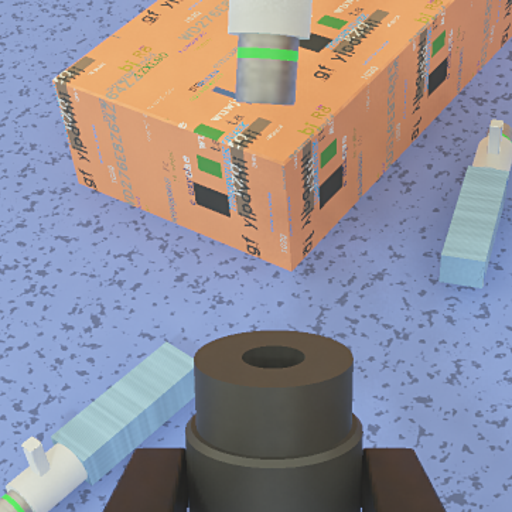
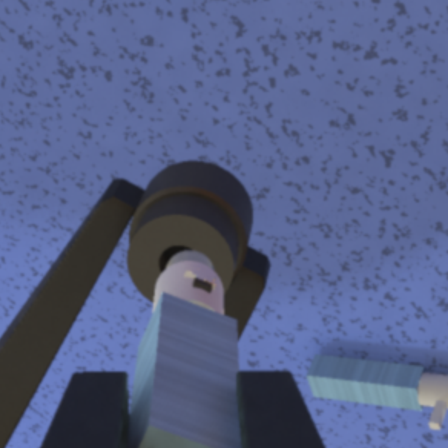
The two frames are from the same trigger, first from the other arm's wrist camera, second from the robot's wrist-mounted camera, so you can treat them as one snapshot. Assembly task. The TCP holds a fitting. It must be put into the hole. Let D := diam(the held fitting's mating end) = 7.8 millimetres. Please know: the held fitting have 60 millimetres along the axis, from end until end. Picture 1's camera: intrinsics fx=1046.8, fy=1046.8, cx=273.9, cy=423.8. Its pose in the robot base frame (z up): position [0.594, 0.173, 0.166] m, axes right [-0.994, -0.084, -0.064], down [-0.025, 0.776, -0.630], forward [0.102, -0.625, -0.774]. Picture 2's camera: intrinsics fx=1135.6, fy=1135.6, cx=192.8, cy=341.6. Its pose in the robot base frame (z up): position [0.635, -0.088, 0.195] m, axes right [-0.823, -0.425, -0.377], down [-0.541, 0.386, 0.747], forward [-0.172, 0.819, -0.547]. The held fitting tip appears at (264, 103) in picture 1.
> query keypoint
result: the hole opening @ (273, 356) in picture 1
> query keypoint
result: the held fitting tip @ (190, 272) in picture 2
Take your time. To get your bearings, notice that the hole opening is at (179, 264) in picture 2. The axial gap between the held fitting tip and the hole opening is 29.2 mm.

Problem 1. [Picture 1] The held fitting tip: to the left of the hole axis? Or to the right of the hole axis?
Left
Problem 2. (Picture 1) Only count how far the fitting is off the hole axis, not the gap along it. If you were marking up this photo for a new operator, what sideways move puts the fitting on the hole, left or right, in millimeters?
Right, 1 mm
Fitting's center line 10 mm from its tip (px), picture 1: (269, 21)
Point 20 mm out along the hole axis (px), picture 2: (162, 316)
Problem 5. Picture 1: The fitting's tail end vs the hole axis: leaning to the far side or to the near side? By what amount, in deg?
8° to the far side
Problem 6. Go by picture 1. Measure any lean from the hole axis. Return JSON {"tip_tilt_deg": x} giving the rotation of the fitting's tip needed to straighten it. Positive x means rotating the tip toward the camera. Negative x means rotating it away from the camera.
{"tip_tilt_deg": -8}
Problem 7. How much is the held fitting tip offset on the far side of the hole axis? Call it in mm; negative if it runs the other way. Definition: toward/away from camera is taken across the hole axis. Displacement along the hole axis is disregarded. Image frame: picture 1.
15
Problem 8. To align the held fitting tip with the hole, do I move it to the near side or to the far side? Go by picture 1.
Near side
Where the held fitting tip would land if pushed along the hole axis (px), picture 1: (267, 318)
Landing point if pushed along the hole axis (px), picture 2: (212, 199)
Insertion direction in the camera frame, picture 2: [0.14, -0.51, 0.85]
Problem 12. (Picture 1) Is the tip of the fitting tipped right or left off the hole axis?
Left
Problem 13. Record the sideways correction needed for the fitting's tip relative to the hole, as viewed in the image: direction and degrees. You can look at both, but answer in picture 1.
Right, 4°
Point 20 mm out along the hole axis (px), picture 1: (272, 200)
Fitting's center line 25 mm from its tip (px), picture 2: (187, 339)
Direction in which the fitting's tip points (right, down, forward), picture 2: [0.01, -0.43, 0.90]
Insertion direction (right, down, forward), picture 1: [0.01, 0.91, 0.42]
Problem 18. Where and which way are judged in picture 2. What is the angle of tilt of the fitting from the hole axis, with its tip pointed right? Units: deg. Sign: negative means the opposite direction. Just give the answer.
-5
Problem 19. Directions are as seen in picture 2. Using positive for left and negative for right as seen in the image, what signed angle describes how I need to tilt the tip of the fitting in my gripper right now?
-5°
